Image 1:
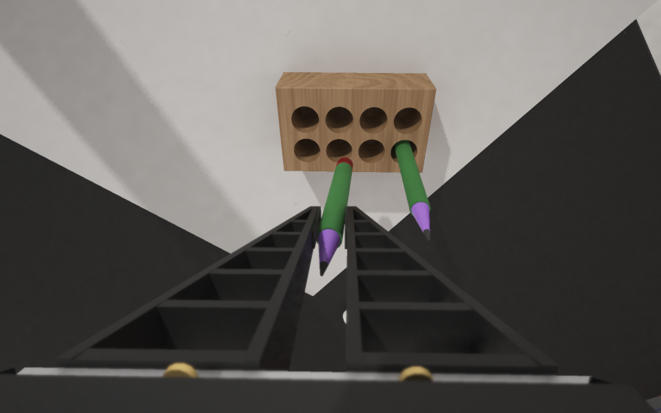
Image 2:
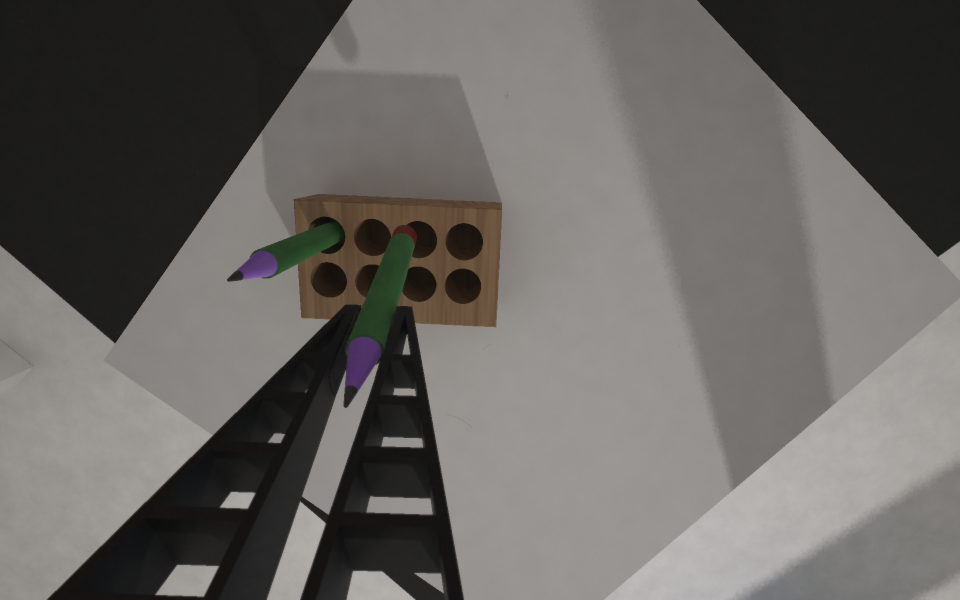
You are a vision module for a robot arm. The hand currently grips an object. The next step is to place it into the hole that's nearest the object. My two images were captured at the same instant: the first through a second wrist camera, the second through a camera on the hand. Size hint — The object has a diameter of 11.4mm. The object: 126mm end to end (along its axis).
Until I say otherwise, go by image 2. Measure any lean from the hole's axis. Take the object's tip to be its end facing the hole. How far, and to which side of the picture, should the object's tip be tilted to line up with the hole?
3° to the right
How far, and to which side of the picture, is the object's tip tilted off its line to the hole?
3° to the left
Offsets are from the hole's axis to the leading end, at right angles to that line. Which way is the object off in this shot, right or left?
It's off to the left.
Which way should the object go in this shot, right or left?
It should go right.
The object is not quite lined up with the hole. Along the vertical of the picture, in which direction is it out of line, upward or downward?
Upward
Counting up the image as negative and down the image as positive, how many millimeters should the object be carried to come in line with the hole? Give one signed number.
+4.0 mm
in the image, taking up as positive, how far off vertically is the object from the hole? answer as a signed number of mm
+4.0 mm
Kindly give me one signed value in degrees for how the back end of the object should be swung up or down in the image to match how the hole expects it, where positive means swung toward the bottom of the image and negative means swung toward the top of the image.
-11°
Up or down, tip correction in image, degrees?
Down 11°
